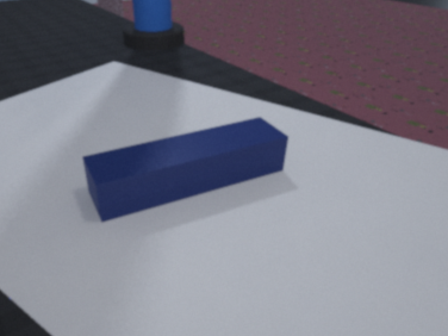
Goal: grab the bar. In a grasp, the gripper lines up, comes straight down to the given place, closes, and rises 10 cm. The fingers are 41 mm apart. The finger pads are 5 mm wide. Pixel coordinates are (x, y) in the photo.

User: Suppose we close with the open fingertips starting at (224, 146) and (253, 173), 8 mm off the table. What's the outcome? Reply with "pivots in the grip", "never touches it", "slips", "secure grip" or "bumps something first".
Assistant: secure grip
